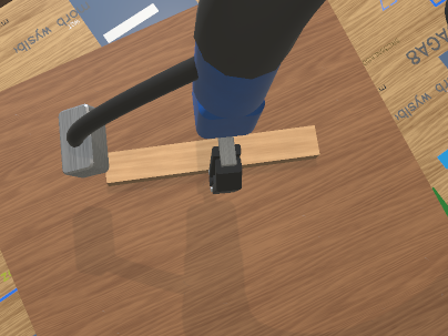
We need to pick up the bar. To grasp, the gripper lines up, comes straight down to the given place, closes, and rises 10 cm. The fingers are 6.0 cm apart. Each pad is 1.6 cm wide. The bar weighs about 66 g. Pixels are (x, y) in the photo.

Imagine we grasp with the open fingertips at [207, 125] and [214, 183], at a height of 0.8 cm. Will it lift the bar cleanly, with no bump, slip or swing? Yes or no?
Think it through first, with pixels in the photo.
Way in: clear.
The fingers overlap it by 1.0 cm from their tips.
Width at the pads: 3.0 cm
Once gripped, the pads press on it head-on.
Weight: about 66 g
Center of mass: [211, 155], 0.1 cm horizontally from the middle of where it's gripped
The pads can hold that.
Answer: Yes
